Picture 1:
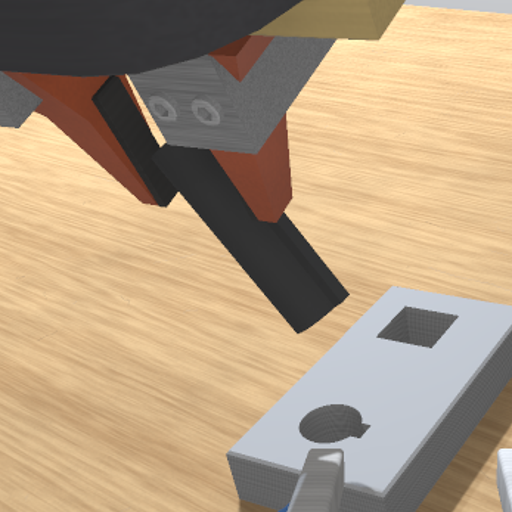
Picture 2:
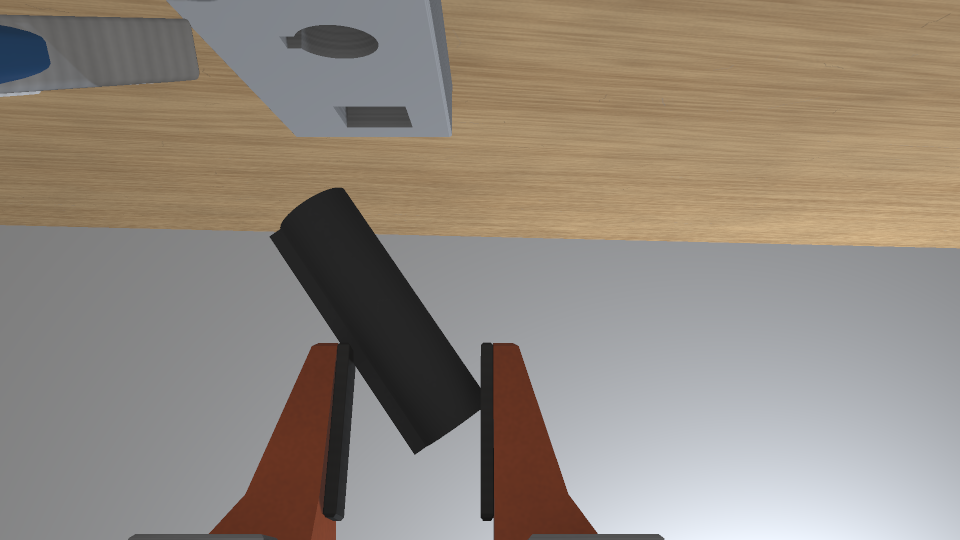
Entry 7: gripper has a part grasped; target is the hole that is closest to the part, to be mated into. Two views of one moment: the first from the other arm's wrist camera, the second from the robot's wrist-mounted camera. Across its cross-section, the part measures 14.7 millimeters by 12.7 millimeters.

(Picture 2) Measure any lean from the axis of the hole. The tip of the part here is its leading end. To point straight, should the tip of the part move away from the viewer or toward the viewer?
toward

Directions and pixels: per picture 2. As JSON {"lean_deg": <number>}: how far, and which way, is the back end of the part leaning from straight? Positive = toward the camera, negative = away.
{"lean_deg": 11}

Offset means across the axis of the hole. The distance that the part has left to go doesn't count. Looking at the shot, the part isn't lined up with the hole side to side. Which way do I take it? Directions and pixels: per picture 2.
Right

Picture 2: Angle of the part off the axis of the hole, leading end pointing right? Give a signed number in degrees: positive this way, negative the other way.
-33

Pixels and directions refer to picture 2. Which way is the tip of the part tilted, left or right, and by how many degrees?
Left, 33 degrees

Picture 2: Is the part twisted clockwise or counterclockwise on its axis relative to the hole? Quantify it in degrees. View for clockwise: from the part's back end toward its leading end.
counterclockwise, 2 deg

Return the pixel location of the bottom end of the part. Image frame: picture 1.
(320, 314)

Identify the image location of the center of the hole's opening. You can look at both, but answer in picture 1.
(330, 423)

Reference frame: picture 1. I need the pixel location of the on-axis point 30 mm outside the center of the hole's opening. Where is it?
(307, 309)

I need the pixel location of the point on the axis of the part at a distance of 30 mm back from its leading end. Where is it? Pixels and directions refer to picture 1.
(223, 195)

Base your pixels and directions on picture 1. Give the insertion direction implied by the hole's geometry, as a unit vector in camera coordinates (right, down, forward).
[0.10, 0.78, 0.62]

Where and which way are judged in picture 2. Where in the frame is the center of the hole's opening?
(336, 42)

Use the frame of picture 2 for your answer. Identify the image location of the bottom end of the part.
(313, 210)

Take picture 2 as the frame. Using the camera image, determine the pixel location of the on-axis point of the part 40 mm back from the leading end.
(446, 405)

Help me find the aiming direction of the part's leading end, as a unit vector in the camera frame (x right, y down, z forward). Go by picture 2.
[-0.57, -0.81, 0.11]

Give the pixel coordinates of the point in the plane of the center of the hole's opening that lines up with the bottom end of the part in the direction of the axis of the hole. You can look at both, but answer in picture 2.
(316, 42)

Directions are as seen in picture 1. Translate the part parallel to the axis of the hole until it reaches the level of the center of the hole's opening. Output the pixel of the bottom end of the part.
(342, 426)
